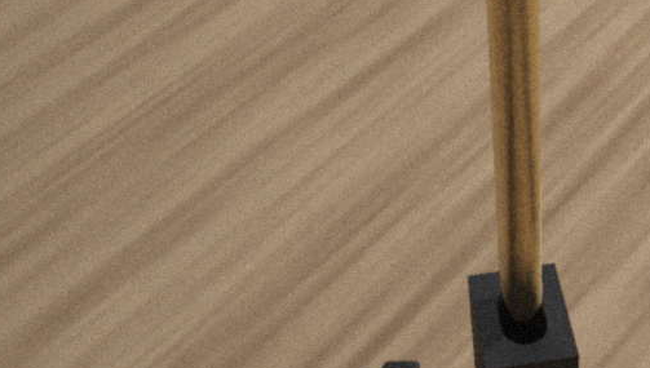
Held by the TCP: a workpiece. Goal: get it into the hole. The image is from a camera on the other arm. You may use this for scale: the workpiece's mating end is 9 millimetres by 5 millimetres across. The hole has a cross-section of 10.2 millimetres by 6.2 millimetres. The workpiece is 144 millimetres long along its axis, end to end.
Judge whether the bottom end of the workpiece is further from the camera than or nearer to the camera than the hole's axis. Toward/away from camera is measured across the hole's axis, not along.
Further

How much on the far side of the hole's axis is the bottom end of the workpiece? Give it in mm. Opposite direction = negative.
1.3

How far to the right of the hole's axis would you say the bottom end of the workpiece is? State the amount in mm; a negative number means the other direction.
-0.1

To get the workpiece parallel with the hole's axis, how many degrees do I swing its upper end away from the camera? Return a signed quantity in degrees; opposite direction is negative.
0
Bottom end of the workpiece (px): (520, 306)
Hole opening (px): (521, 314)
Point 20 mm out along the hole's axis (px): (518, 212)
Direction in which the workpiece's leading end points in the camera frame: [0.01, 0.68, 0.73]

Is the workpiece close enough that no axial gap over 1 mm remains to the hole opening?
Yes
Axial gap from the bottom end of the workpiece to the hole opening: 0.2 mm
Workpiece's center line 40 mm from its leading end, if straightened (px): (514, 78)
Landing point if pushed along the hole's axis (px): (520, 306)
